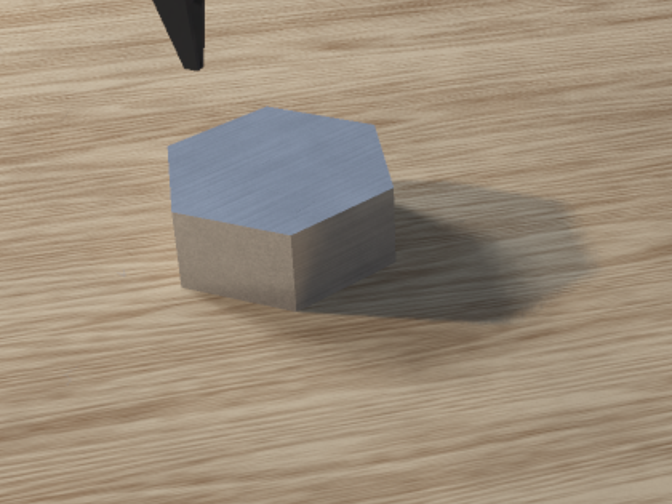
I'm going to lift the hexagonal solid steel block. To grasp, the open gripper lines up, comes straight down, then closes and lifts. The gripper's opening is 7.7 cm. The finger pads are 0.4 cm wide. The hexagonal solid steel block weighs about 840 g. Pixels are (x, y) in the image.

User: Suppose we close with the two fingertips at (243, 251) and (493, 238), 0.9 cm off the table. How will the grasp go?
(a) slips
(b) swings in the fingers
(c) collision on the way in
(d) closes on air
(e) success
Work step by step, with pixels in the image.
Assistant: Way in: a finger hits the hexagonal solid steel block at (237, 205).
Answer: c
